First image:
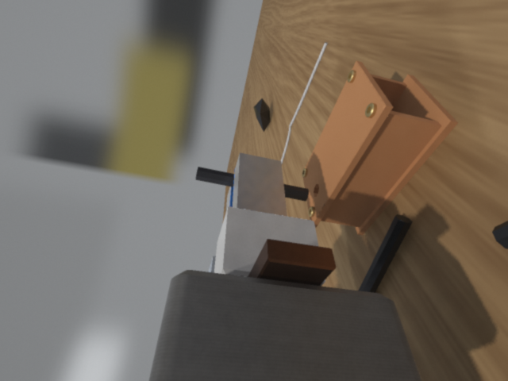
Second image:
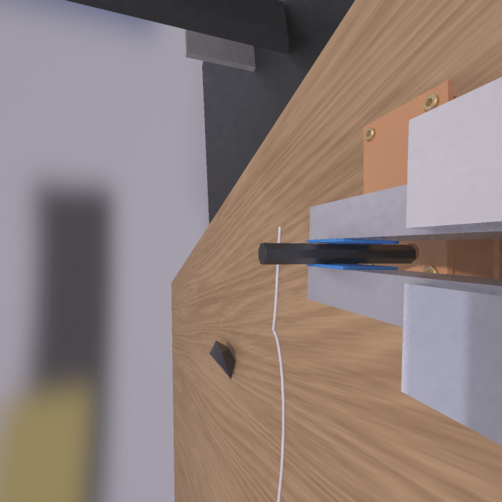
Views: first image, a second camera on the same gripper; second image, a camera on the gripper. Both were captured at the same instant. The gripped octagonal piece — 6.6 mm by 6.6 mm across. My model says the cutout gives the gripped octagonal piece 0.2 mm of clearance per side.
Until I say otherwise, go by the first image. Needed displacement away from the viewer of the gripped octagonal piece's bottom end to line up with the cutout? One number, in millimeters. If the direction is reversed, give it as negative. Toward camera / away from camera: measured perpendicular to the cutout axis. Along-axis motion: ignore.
2.7

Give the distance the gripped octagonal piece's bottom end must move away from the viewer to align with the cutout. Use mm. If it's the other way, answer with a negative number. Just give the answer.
2.7

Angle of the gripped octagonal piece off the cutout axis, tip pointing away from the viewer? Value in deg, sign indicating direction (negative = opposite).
-1

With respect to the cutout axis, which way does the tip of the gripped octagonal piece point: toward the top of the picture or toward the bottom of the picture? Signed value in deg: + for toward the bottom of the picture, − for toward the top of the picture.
1
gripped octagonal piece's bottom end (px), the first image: [306, 195]
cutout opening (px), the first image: [316, 190]
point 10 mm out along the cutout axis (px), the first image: [298, 187]
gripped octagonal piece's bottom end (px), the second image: [408, 254]
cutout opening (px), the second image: [411, 252]
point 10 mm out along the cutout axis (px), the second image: [390, 252]
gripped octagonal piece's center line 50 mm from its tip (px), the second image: [282, 253]
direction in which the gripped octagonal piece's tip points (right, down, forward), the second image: [0.95, 0.01, 0.31]
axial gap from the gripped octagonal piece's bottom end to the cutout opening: 5.8 mm
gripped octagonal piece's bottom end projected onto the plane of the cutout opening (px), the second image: [420, 254]
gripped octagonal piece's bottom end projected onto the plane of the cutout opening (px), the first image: [316, 196]
